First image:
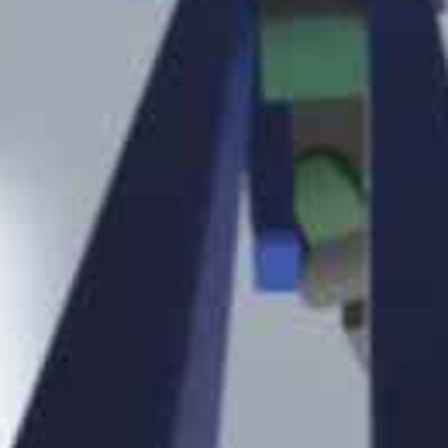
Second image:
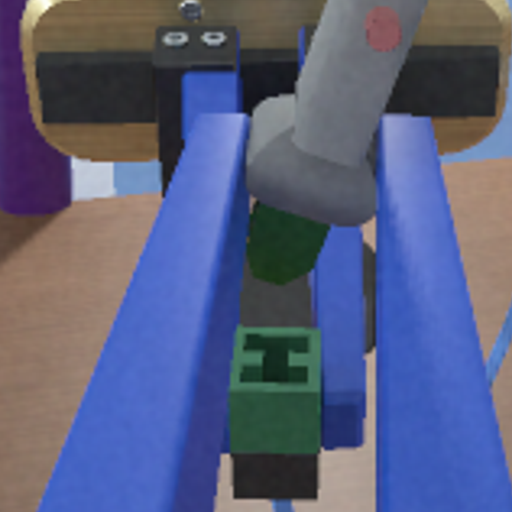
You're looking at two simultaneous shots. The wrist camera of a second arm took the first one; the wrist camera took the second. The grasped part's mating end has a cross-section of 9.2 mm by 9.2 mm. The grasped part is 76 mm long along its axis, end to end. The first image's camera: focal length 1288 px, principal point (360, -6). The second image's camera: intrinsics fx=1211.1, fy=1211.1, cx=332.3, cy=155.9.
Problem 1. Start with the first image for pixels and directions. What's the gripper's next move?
Swing the grasped part's tail end 19 degrees left and 11 degrees away from the camera, pivoting on its leading end. Move the grasped part 1 mm right and 5 mm toward the camera. Then guide it straight in.
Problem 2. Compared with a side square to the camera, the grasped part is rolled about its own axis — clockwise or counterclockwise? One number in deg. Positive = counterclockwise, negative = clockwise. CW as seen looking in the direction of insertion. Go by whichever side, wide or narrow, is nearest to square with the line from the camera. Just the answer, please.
12
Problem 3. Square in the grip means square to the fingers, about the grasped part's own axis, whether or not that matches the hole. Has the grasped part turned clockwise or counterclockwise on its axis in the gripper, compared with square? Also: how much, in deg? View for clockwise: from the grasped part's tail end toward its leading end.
counterclockwise, 2 degrees
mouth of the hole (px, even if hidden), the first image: (312, 65)
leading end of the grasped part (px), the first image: (311, 153)
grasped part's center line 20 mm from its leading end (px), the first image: (358, 258)
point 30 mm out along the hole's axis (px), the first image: (316, 224)
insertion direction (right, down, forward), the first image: [0.00, -0.80, -0.60]
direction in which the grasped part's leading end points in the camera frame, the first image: [-0.34, -0.84, -0.42]
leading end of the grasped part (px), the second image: (267, 274)
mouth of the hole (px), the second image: (275, 358)
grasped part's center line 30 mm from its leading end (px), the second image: (346, 73)
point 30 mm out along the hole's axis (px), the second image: (271, 194)
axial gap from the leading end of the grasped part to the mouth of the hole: 21 mm
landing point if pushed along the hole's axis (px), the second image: (270, 383)
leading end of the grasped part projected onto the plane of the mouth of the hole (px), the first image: (308, 42)
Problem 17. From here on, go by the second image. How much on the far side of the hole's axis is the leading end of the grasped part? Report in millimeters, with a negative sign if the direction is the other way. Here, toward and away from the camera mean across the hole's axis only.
-5
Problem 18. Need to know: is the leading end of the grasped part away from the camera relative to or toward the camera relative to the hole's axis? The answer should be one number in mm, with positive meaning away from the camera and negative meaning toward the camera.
-5
